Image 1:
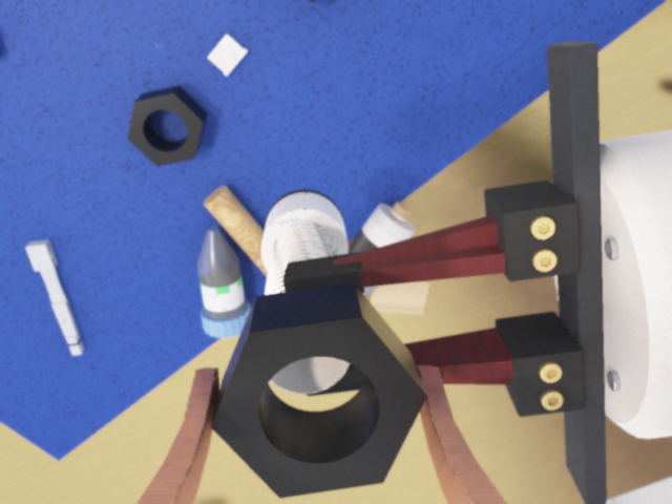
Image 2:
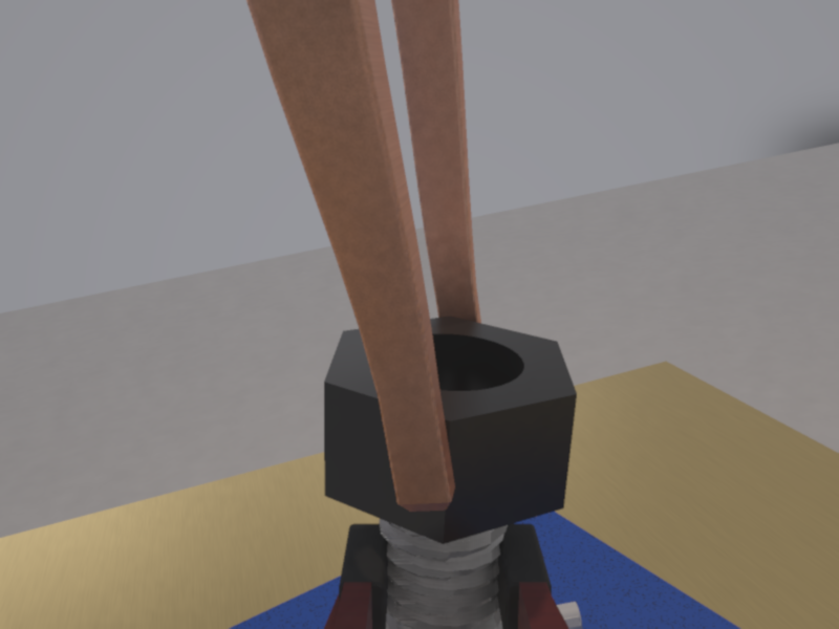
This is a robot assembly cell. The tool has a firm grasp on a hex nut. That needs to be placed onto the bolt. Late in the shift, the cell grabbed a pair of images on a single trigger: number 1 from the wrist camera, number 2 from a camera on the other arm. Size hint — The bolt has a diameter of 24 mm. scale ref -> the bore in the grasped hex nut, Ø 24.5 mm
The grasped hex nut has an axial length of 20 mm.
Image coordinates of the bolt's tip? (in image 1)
(304, 354)
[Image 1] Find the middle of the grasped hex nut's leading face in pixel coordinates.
(316, 365)
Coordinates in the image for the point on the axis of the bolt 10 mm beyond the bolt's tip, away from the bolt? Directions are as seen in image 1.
(304, 375)
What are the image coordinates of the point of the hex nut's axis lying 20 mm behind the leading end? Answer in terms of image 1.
(319, 410)
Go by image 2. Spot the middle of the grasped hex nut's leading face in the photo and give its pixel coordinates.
(444, 468)
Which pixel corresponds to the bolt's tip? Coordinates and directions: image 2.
(443, 489)
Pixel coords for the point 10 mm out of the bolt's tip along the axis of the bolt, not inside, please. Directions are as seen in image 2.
(444, 439)
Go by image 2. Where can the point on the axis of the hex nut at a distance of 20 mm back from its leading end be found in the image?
(449, 362)
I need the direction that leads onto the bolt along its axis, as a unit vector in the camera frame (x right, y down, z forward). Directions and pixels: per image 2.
[0.00, 0.95, 0.31]
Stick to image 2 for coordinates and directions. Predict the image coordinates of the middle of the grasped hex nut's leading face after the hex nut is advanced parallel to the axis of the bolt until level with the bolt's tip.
(443, 498)
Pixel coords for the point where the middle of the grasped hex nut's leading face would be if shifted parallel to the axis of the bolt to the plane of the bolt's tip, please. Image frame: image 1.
(316, 352)
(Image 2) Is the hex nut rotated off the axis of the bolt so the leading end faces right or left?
Left
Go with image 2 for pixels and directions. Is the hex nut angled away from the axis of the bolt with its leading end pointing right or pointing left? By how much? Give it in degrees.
Left, 2°
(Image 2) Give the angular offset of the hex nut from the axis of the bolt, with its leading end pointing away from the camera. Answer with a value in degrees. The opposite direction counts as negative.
+1
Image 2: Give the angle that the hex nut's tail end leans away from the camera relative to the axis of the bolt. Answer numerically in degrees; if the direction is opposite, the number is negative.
-1
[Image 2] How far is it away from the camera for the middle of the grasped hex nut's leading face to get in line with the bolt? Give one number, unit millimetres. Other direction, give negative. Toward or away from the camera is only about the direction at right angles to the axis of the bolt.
+2.8
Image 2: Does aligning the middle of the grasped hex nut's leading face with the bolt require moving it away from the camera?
Yes
